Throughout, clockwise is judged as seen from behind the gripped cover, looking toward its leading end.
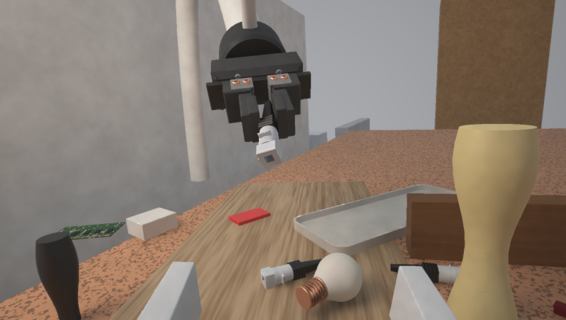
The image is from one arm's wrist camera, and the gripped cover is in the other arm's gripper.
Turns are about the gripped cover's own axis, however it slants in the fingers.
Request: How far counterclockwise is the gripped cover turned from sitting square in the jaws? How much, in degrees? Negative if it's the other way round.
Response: -17.4

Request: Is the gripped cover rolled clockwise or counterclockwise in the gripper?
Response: Clockwise
